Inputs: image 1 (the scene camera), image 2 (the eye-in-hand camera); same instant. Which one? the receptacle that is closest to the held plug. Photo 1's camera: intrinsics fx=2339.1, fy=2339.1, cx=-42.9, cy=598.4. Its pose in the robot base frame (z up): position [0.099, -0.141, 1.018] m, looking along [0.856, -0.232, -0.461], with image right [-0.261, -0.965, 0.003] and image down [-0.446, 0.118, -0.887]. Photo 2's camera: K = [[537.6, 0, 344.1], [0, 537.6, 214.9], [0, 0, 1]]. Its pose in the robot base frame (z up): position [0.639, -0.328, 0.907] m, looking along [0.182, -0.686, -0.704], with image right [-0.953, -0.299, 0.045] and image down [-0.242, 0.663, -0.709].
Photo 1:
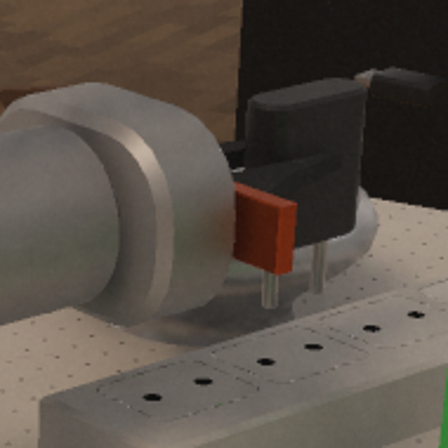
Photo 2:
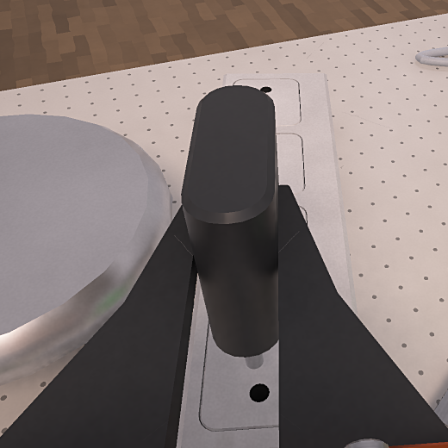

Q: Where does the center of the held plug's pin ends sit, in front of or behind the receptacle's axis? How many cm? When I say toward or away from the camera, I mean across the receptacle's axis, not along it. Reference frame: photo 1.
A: 0.0 cm
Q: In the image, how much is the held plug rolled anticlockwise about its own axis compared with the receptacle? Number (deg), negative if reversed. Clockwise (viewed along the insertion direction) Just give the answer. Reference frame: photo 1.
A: 0
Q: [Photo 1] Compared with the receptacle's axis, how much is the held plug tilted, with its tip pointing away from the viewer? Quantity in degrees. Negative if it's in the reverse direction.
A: 0
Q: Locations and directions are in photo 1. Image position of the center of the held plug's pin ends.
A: (292, 299)
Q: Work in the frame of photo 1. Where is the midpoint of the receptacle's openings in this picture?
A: (290, 354)
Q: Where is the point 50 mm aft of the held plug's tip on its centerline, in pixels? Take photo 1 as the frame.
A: (305, 126)
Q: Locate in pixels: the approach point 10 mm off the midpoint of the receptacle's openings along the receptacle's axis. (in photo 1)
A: (292, 321)
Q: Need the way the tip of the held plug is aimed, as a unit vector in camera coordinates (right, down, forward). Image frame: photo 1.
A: [0.00, 0.89, 0.46]
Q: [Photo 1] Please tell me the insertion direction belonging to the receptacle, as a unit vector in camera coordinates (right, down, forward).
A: [0.00, 0.89, 0.46]
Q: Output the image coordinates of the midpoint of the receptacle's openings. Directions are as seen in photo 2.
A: (260, 360)
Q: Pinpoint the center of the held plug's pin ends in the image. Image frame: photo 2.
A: (255, 328)
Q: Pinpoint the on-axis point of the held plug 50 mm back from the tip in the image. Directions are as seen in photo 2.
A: (237, 181)
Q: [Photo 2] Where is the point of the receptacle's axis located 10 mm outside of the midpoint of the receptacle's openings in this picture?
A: (257, 341)
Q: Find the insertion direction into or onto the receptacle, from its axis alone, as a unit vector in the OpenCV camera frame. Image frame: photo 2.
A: [-0.04, 0.71, 0.70]
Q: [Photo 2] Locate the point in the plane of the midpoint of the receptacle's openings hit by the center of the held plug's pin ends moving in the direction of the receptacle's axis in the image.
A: (260, 362)
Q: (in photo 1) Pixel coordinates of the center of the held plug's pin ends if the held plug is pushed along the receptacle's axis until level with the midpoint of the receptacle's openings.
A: (288, 354)
